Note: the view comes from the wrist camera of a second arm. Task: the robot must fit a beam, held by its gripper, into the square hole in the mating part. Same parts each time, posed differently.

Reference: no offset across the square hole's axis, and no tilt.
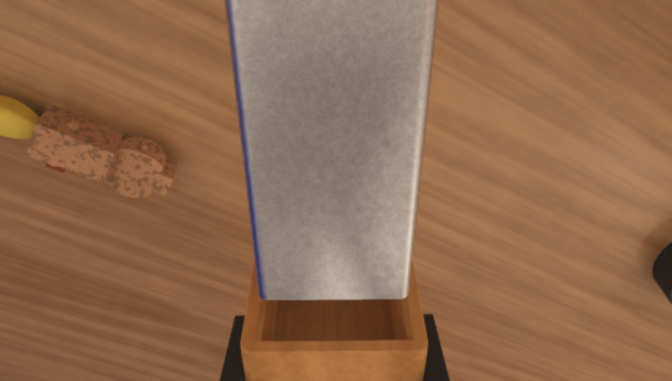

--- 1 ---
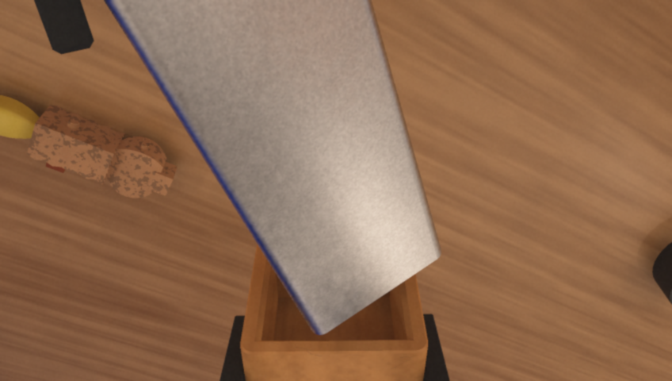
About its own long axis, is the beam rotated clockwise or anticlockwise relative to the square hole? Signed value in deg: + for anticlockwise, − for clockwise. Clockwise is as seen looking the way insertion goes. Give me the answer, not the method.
26.5
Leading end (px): (346, 249)
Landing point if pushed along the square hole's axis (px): (346, 292)

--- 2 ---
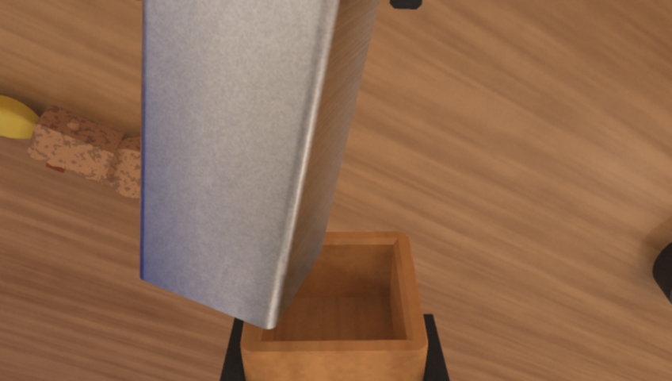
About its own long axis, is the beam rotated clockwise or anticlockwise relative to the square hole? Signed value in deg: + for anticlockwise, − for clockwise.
-18.9
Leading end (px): (237, 260)
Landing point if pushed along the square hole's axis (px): (241, 290)

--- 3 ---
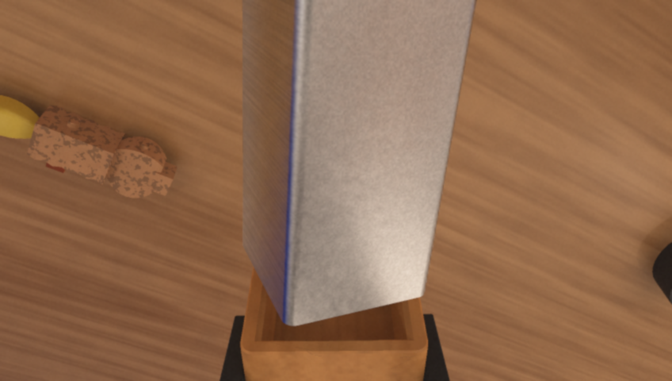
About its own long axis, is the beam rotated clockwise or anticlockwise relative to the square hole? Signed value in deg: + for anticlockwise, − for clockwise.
23.2
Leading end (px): (329, 266)
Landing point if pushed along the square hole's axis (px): (330, 302)
